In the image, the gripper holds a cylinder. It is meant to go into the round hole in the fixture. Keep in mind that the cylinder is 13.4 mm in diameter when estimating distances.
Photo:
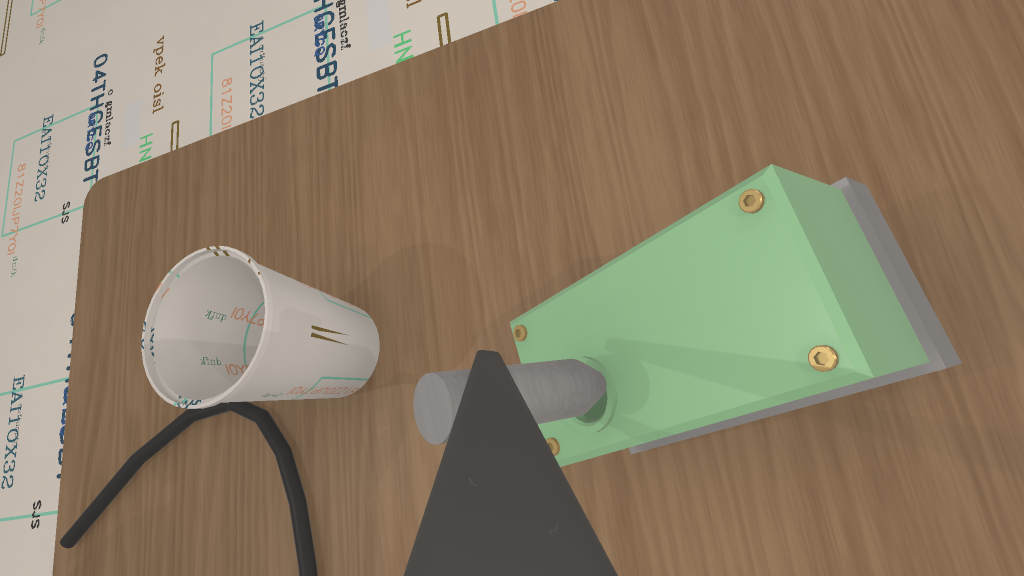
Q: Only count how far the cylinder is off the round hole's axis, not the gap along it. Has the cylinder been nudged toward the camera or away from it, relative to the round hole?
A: Toward it
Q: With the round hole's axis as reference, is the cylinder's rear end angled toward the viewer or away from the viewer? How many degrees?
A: 0 deg
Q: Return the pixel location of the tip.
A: x=595, y=384
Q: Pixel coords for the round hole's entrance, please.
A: x=583, y=395
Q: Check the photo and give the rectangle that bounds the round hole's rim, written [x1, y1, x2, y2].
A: [562, 367, 604, 423]
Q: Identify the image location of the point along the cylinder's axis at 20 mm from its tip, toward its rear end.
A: x=536, y=392
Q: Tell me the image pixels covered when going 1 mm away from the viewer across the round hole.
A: 3.0
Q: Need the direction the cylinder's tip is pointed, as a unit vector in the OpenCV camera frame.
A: [0.75, 0.02, 0.66]
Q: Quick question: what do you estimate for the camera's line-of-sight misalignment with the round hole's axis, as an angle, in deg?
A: 42
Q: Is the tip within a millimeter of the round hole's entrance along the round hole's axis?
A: yes
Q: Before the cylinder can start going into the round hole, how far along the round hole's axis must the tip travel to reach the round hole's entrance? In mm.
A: 0 mm
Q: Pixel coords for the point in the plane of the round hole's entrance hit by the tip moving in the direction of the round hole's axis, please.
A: x=596, y=383
